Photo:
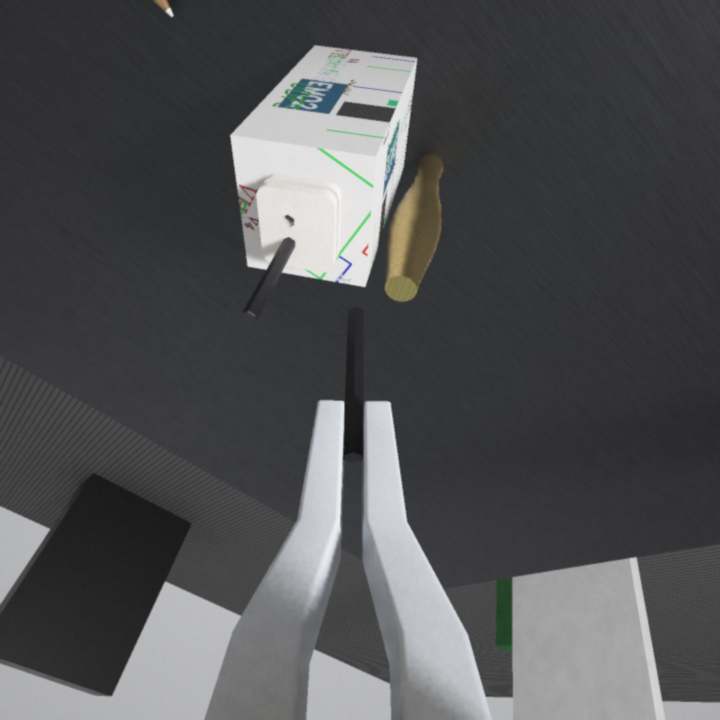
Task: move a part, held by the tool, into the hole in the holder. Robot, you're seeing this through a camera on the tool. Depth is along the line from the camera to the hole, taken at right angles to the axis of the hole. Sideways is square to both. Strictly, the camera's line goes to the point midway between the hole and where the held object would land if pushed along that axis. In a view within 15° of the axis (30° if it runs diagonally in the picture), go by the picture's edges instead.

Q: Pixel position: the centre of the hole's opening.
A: (288, 221)
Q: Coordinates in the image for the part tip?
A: (355, 312)
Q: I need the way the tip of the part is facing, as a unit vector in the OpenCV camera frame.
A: [0.01, -0.72, 0.69]
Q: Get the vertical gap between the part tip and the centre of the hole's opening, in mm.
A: 43.0
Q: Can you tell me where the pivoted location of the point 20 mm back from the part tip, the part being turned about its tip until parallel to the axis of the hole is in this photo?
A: (339, 362)
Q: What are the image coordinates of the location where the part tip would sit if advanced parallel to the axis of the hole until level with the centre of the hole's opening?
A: (381, 232)
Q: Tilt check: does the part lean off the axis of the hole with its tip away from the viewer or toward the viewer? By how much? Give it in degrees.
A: 5° away
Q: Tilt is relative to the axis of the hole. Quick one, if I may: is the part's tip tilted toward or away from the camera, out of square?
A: Away
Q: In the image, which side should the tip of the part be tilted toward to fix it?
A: Right
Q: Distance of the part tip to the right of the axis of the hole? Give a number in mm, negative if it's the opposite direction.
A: 31.1
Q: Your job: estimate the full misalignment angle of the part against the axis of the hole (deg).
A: 11
